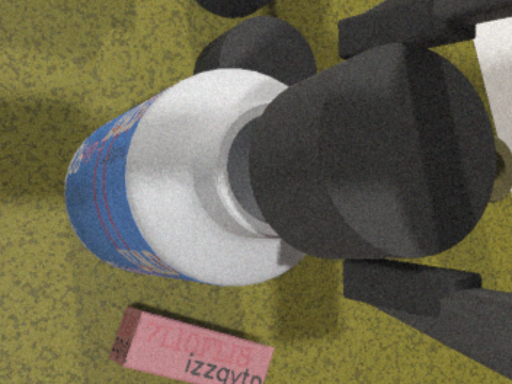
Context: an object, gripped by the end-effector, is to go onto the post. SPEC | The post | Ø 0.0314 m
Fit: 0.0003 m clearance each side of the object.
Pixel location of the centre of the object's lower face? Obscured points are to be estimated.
(333, 167)

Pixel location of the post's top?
(281, 168)

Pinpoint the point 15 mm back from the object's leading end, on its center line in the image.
(373, 158)

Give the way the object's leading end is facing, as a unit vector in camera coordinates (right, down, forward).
[-0.55, 0.13, 0.83]

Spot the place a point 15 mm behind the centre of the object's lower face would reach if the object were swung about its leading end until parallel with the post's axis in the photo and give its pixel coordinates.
(373, 160)

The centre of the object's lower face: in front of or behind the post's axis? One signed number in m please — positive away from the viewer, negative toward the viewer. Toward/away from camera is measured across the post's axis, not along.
0.000

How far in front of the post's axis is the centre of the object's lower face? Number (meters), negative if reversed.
0.000

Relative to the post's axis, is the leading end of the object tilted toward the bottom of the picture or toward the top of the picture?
Down

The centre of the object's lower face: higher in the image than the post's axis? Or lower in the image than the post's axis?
Lower

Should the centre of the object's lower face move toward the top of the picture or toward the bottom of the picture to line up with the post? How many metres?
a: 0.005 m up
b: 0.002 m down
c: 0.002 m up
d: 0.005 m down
c

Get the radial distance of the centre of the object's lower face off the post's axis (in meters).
0.002
